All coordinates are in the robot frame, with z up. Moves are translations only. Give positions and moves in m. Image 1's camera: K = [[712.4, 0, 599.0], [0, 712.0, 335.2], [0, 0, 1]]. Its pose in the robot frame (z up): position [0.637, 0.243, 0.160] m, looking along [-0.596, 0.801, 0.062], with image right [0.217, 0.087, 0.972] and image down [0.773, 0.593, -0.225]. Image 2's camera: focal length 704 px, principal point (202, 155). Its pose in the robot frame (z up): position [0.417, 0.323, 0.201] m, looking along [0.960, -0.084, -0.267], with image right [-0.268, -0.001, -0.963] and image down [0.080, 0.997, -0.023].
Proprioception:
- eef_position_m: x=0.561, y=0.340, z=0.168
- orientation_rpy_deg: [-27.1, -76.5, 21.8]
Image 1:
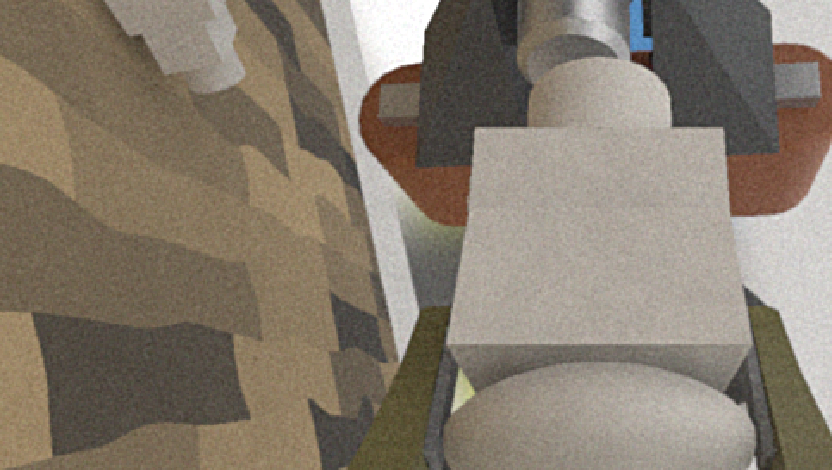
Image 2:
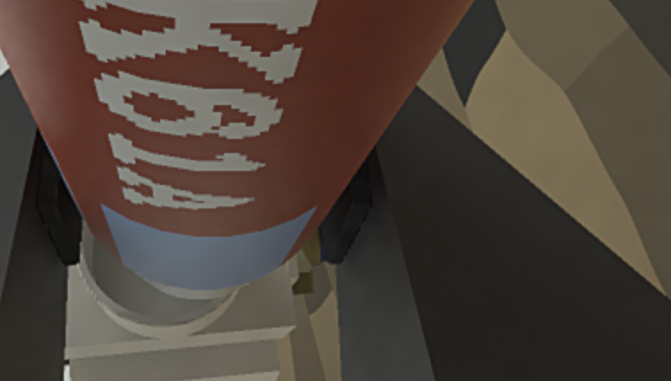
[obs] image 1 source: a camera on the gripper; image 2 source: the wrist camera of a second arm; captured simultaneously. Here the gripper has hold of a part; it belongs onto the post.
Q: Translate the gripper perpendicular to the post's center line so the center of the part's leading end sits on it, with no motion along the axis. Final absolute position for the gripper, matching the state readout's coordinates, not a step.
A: x=0.560, y=0.340, z=0.163

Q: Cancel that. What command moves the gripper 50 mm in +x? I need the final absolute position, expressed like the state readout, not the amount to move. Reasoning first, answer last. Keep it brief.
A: Now at x=0.561, y=0.340, z=0.168
Move by x=0.050, y=0.000, z=0.000
x: 0.561 + 0.050 = 0.611
y: 0.340 + 0.000 = 0.340
z: 0.168 + 0.000 = 0.168
Answer: x=0.611, y=0.340, z=0.168
